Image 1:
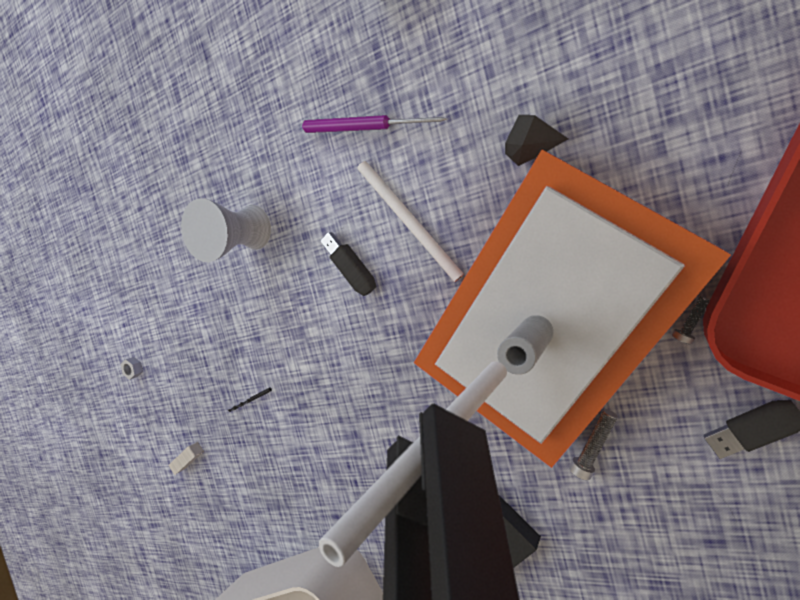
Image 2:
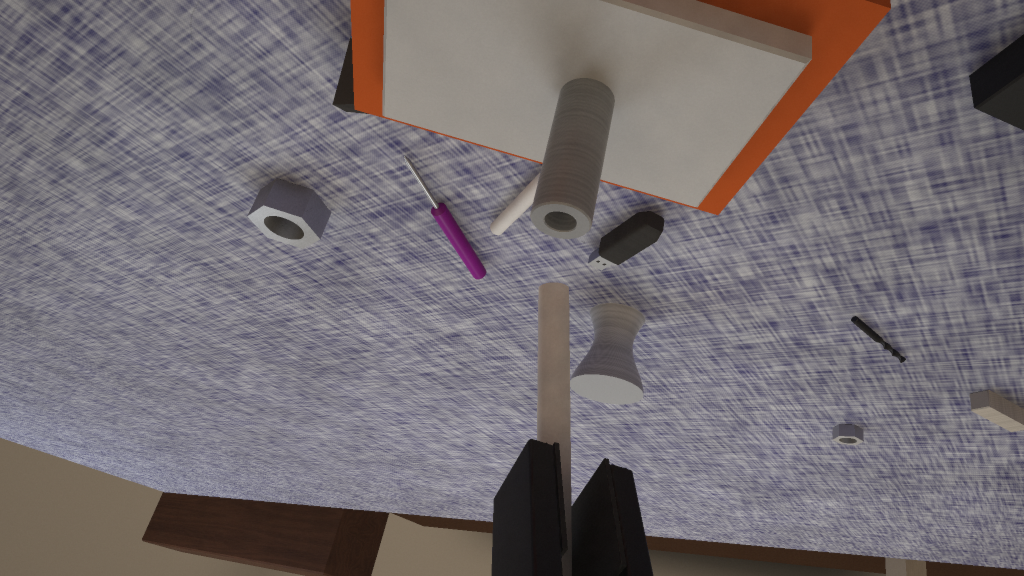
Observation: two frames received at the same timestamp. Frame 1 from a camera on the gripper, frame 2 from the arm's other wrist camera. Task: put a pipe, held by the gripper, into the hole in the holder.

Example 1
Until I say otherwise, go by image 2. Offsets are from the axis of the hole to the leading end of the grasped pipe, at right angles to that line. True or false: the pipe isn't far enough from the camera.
False

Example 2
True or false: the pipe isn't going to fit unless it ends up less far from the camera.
True

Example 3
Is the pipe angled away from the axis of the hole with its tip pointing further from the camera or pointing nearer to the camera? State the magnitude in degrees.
Nearer, 3 degrees

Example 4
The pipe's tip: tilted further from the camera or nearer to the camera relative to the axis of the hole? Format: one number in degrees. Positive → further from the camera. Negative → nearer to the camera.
-3

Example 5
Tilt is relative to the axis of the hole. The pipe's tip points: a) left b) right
a

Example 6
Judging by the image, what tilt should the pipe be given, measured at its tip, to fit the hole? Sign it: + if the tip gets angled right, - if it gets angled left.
11°
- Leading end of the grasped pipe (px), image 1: (497, 370)
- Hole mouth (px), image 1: (516, 356)
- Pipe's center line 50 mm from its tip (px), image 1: (426, 447)
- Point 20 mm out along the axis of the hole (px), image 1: (502, 372)
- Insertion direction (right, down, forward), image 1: [0.44, -0.18, 0.88]
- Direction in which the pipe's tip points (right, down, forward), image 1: [0.54, -0.31, 0.78]
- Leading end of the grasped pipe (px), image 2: (553, 288)
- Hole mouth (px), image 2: (560, 222)
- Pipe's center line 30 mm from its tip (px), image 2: (553, 417)
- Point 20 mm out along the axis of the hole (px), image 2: (544, 293)
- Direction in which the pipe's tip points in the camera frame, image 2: [0.03, -0.91, 0.42]
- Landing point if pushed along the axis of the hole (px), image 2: (566, 228)
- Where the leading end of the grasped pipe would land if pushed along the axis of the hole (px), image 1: (509, 357)

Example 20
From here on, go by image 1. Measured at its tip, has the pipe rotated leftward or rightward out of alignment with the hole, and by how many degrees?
Rightward, 7°
